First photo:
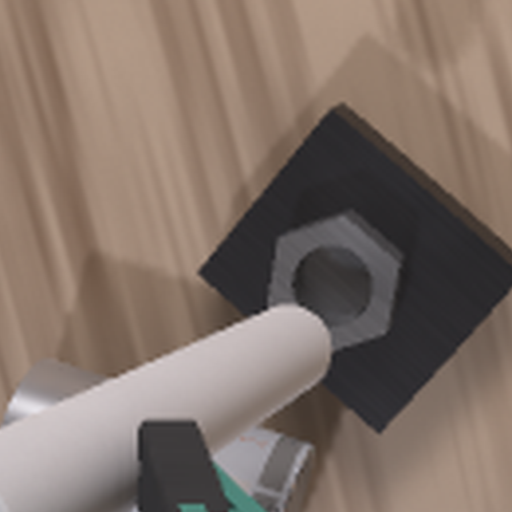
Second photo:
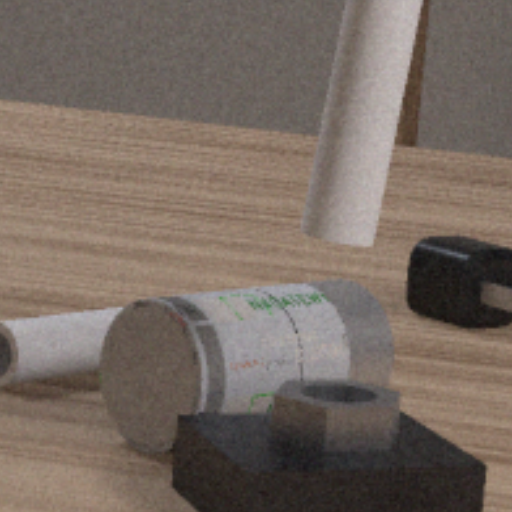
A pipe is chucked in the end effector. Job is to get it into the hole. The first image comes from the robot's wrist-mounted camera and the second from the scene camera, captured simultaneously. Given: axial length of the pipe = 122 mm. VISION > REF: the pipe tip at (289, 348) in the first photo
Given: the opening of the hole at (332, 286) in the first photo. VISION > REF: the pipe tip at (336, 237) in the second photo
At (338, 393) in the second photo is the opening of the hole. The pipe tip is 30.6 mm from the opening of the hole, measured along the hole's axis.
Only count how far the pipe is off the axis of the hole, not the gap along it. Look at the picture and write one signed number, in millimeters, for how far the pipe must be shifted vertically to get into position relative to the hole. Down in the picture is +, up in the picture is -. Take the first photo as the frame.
-5.0 mm
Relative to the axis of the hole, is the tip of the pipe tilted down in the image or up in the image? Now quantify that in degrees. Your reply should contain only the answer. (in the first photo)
down, 5°
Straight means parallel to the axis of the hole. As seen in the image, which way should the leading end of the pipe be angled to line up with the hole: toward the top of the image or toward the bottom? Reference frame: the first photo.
top
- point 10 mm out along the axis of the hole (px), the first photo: (322, 296)
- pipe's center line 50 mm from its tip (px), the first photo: (195, 402)
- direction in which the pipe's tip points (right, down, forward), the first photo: [0.45, -0.12, 0.88]
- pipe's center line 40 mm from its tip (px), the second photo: (375, 43)
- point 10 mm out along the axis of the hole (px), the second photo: (343, 343)
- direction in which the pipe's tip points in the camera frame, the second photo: [-0.20, 0.98, 0.00]
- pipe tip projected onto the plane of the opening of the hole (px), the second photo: (322, 387)
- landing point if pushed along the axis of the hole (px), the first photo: (322, 310)
